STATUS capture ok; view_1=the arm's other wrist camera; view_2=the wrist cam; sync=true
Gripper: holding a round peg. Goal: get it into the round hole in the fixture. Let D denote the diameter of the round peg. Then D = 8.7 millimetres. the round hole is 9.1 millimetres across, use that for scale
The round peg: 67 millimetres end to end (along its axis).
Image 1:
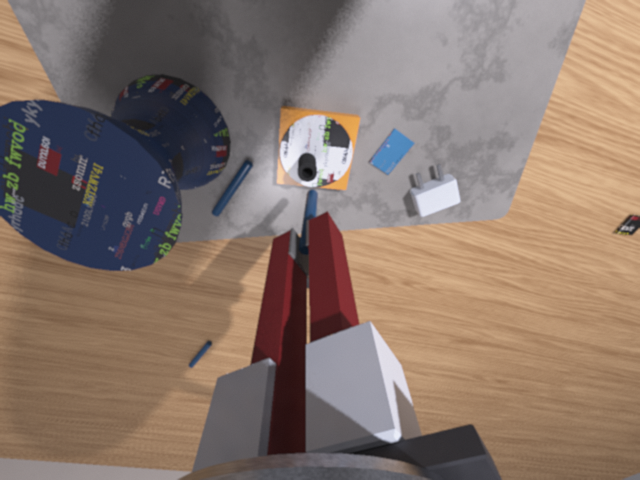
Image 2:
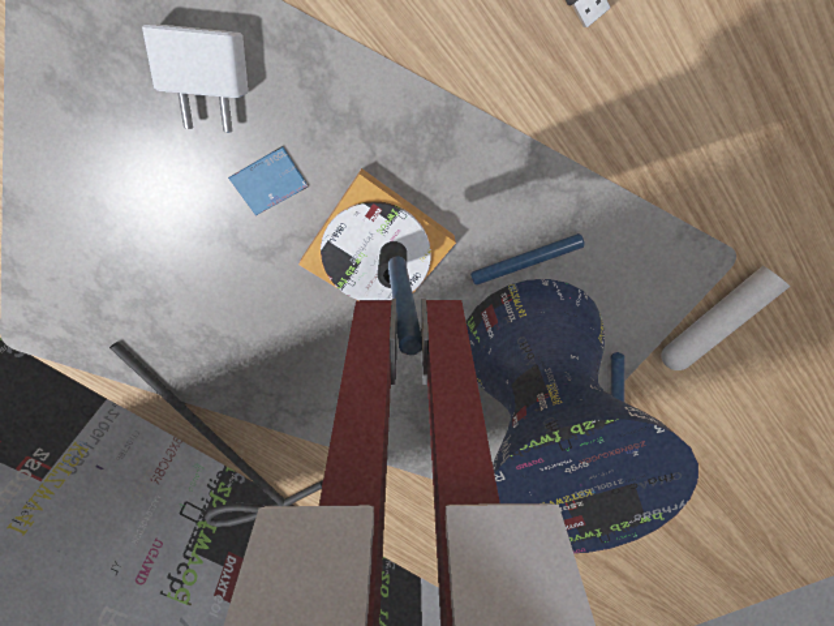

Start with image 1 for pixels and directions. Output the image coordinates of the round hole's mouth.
(307, 172)
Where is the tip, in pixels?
(312, 194)
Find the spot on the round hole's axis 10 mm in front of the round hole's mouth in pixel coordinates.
(307, 178)
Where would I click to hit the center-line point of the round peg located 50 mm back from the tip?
(307, 232)
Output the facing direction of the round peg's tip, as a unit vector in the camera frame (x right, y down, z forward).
[0.06, -0.59, 0.80]
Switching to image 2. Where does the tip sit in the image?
(397, 263)
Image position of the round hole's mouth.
(392, 275)
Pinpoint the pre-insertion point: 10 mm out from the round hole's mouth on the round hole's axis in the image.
(391, 285)
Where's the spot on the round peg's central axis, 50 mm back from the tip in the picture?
(406, 321)
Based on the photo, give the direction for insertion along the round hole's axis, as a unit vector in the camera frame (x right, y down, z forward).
[-0.02, -0.53, 0.85]
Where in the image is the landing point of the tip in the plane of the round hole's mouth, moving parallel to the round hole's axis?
(397, 253)
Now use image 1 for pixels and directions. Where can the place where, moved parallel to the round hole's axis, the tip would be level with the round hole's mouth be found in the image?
(312, 187)
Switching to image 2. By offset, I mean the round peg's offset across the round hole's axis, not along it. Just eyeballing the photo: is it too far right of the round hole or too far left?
It's too far right.
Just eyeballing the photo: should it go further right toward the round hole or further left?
It should go further left.
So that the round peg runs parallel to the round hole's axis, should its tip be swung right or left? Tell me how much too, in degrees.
Right, 5°
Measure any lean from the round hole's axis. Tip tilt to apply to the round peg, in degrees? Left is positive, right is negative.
-5°
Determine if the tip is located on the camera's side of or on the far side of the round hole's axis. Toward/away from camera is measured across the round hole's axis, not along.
Camera's side
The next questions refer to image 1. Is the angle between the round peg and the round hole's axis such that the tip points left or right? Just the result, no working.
Right
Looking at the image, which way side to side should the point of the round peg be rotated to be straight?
Left
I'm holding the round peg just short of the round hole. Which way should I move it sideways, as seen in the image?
Left.
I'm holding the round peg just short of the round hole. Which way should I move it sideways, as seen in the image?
Left.
